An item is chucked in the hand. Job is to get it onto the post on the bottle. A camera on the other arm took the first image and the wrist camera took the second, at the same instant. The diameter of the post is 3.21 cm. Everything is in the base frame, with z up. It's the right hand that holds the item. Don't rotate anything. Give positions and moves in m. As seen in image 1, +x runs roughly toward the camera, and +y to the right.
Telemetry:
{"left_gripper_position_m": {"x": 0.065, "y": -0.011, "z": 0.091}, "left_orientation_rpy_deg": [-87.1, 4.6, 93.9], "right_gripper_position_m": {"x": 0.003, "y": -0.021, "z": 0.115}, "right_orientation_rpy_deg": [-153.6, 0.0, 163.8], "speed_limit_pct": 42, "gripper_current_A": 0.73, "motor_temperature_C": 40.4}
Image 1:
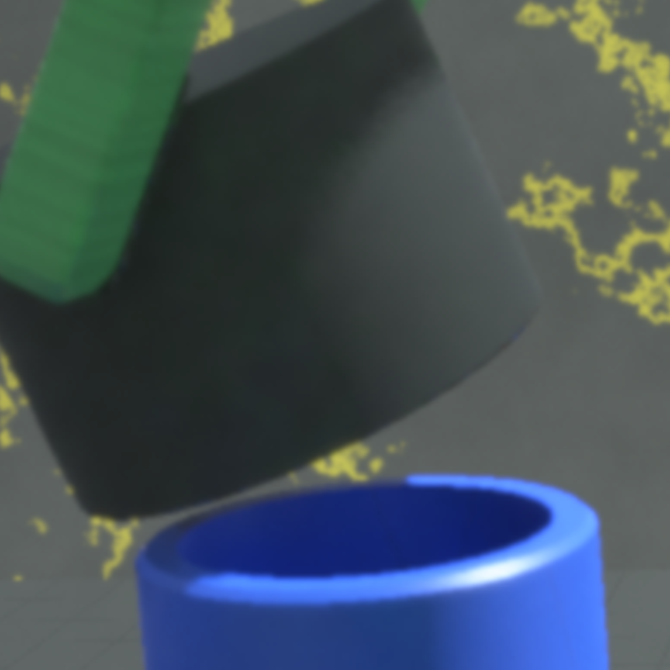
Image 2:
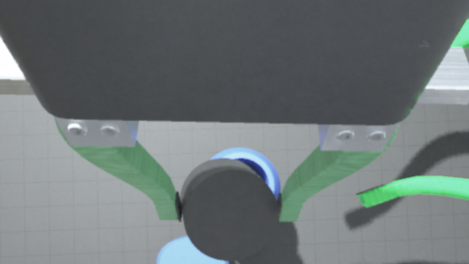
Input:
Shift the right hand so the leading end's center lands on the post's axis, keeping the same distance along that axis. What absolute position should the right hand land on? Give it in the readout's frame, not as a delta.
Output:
{"x": 0.013, "y": -0.017, "z": 0.115}
